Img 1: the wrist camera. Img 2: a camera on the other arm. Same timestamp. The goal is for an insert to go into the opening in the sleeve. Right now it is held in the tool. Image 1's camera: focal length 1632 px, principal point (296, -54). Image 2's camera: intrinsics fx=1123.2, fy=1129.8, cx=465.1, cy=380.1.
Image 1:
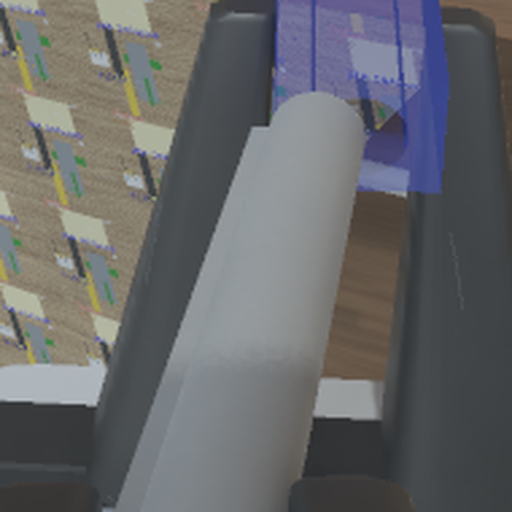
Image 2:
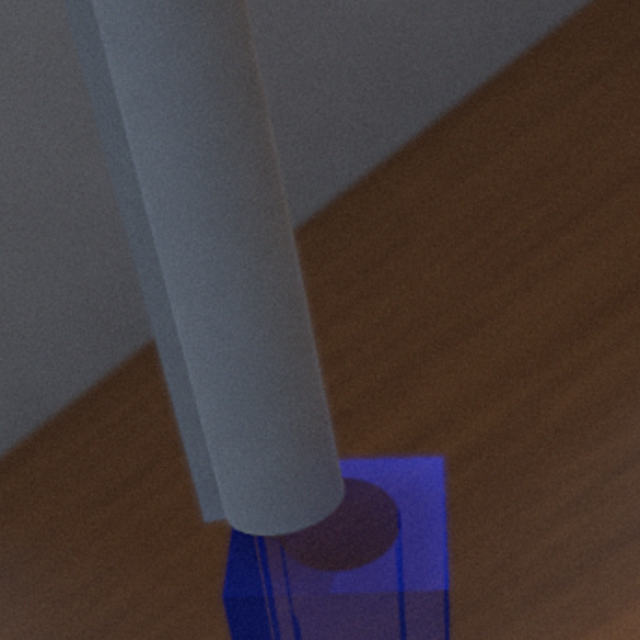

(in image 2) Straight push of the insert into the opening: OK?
Not yet. Swing the insert's rear end 4° right and 16° to the near side, pivoting on its tip. Roll it 6° clockwise, as seen from its rear end. Shift the insert 3.7 mm right and 1.6 mm to the near side. Then slide it straight in.
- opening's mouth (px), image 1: (359, 137)
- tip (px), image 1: (316, 137)
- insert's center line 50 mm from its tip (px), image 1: (229, 473)
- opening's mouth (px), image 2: (339, 522)
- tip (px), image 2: (284, 500)
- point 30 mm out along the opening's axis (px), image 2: (302, 155)
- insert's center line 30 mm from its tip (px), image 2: (188, 80)
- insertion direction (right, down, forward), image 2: [-0.01, 0.75, 0.66]
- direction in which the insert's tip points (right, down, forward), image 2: [0.12, 0.88, 0.45]
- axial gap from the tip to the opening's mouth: 1.4 mm
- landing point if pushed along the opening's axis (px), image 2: (286, 512)
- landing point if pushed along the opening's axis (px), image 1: (316, 127)
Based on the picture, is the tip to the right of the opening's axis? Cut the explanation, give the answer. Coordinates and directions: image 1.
no
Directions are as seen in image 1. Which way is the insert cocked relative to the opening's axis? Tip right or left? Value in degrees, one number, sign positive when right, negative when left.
6
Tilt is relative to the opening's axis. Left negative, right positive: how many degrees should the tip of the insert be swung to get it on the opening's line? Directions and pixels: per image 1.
-6°
